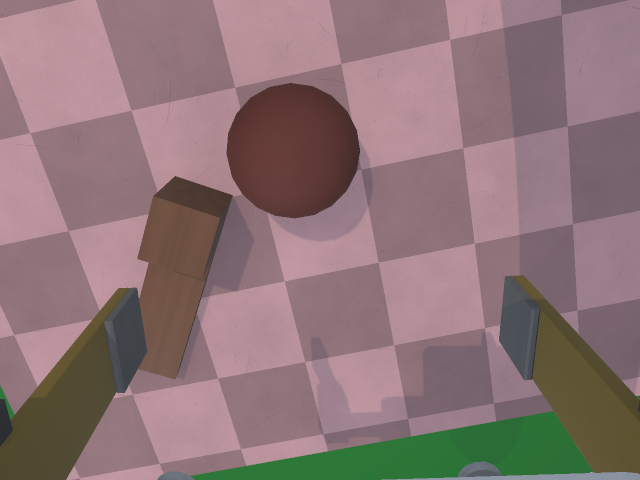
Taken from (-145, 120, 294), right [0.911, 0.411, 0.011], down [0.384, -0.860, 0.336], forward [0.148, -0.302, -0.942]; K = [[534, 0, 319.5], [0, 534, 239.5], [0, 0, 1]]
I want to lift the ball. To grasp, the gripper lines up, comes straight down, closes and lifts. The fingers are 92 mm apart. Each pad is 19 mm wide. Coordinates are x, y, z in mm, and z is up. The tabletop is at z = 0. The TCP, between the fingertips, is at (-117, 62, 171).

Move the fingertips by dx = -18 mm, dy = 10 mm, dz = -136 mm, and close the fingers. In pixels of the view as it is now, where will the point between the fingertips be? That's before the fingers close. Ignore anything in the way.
(291, 153)

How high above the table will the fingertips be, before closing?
35 mm

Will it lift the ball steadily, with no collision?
Yes

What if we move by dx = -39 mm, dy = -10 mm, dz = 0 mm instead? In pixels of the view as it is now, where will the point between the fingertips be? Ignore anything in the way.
(164, 291)

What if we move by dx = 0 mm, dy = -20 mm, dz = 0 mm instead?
(292, 373)
